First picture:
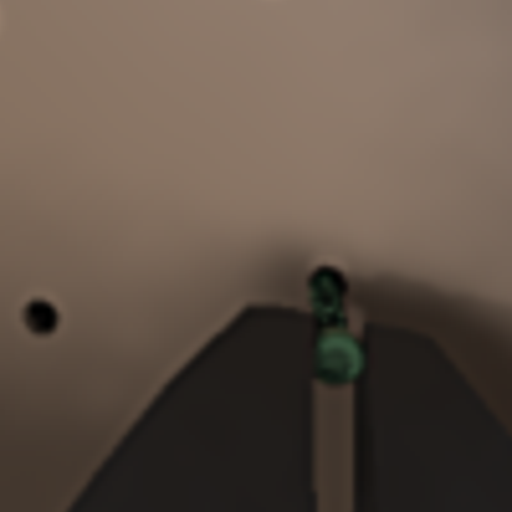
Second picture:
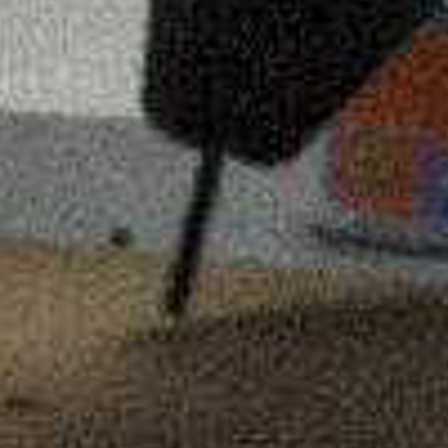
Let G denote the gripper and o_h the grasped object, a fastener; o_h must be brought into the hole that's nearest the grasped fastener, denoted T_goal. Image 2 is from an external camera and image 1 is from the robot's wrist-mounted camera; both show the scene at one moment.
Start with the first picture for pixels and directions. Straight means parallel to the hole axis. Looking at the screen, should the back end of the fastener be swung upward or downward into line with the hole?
upward

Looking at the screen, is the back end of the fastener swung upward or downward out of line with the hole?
downward

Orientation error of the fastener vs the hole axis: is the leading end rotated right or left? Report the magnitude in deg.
17.3 degrees left

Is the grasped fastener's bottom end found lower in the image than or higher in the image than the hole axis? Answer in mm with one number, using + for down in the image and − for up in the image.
-0.1
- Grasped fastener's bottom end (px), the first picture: (324, 287)
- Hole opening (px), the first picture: (327, 284)
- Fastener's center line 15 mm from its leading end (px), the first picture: (333, 340)
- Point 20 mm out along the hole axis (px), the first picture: (267, 345)
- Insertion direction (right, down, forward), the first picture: [0.26, -0.29, 0.92]
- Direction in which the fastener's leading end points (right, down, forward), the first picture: [-0.04, -0.33, 0.94]
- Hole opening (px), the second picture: (172, 333)
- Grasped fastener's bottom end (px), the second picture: (172, 316)
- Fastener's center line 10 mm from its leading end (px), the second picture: (200, 206)
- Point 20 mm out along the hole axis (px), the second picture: (182, 109)
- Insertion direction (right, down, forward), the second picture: [0.02, 0.95, 0.33]
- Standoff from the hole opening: 1.5 mm
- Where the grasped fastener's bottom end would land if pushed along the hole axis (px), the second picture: (171, 333)
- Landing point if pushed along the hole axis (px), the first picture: (328, 283)

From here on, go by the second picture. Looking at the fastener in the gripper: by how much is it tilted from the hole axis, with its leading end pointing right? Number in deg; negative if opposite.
-11.4

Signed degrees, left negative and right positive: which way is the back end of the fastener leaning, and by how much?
+11.4°
